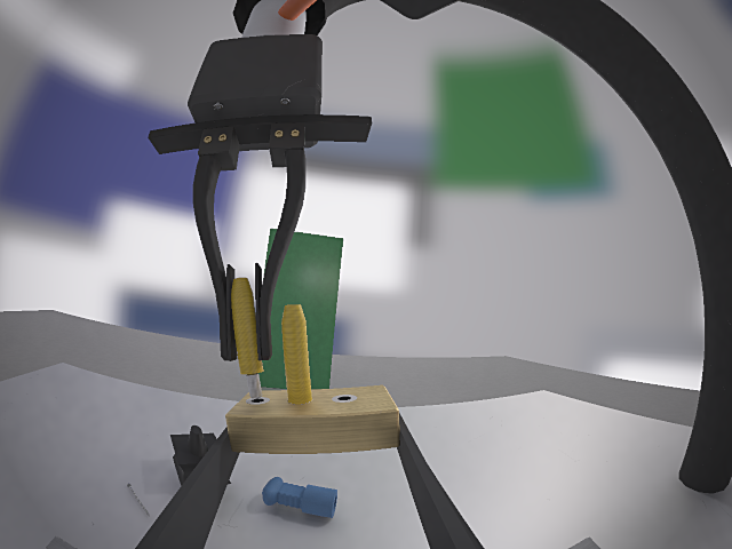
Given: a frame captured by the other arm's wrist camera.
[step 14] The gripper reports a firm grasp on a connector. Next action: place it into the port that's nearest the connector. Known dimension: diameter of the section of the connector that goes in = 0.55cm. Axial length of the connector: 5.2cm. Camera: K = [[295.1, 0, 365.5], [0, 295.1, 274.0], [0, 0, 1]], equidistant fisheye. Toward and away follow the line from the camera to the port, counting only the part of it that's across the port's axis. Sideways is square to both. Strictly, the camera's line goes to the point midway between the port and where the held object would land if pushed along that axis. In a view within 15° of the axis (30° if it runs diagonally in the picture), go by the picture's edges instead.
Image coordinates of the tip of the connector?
[256, 397]
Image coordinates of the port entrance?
[257, 400]
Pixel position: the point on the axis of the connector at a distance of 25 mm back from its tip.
[247, 340]
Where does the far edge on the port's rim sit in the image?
[257, 398]
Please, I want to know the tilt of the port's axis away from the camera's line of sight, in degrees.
73
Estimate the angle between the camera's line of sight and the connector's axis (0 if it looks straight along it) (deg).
80
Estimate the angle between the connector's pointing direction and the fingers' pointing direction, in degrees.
5
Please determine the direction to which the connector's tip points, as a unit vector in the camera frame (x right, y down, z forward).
[0.16, 0.97, -0.19]
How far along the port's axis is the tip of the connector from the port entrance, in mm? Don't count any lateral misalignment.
1.6 mm
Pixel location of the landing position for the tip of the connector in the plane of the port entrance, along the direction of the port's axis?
[256, 401]
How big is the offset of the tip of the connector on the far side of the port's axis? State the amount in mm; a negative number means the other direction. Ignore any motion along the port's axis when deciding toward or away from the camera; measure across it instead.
-1.1
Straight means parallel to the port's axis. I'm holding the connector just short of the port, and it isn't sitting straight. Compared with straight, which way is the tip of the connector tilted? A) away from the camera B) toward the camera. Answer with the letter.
B
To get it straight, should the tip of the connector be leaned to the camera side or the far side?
Lean it 7° to the far side.
